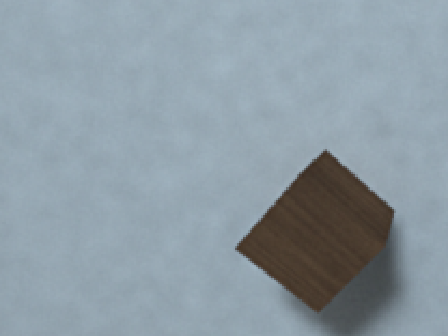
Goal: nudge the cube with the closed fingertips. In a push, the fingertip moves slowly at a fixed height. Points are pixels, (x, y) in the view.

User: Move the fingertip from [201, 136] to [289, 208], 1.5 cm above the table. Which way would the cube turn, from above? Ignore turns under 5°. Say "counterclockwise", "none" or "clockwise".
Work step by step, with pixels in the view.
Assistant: In the view, it goes mostly right.
The center of mass is at [321, 228]. Projected to the push's height, it's at [318, 233].
The push's line passes through the center of mass.
Pushing right, through the center of mass, slides it with almost no turn.
Answer: none
